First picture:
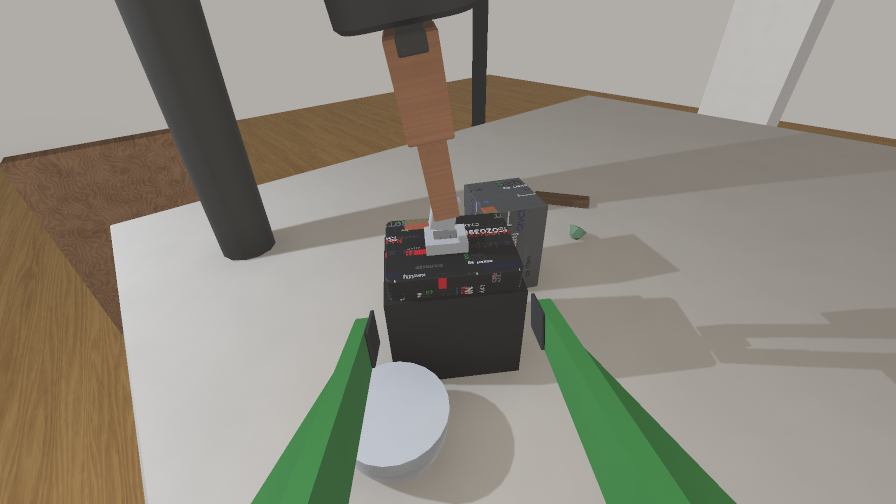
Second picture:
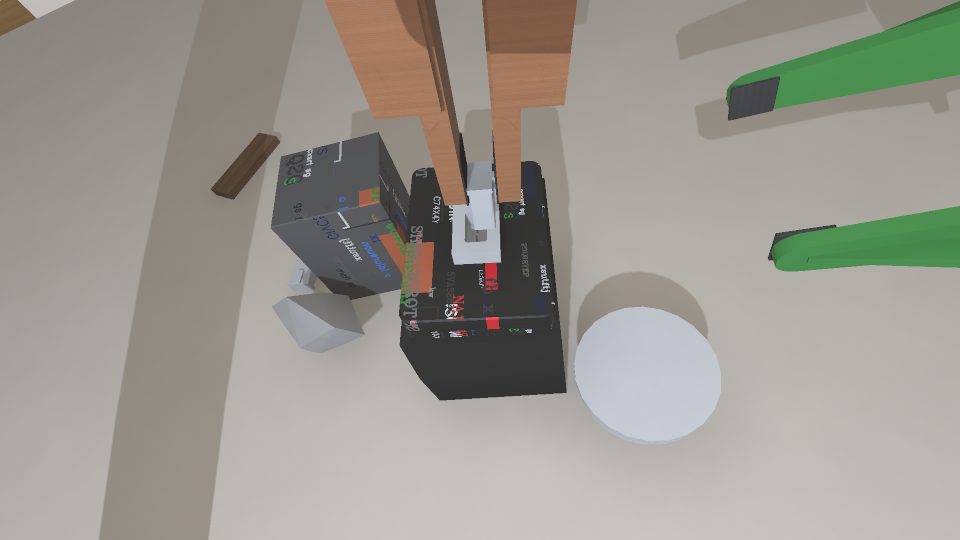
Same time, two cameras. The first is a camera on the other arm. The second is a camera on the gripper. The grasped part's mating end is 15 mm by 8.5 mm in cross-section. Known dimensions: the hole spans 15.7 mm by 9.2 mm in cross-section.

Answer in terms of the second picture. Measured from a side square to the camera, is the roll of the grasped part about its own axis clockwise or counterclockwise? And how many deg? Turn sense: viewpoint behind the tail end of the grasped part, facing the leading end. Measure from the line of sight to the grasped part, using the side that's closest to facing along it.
Clockwise, 5.3°
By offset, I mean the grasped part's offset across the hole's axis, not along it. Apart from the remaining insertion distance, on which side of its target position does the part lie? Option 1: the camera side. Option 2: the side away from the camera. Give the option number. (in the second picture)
1
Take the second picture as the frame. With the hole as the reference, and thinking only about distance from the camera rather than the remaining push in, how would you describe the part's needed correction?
Further from the camera
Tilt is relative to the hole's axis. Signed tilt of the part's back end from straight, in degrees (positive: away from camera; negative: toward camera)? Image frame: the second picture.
+9.5°
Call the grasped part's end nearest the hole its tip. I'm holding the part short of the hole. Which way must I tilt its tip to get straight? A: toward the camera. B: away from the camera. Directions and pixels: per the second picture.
B
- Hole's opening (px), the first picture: (445, 234)
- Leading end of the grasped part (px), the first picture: (441, 226)
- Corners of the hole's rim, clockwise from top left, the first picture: (432, 231), (456, 229), (458, 237), (433, 239)
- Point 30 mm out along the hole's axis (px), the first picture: (444, 193)
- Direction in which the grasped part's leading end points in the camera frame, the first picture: [-0.14, 0.79, 0.60]
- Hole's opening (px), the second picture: (475, 226)
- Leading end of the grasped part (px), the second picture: (485, 217)
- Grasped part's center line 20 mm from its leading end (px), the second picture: (479, 176)
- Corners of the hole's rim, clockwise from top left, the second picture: (465, 212), (486, 211), (487, 241), (464, 242)
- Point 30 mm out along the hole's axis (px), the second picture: (468, 176)
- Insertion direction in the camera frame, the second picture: [0.09, 0.52, 0.85]
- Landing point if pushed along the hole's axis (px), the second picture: (486, 231)
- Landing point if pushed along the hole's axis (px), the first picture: (441, 239)
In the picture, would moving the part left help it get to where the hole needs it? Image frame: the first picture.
No
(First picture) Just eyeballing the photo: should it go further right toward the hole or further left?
It should go further right.
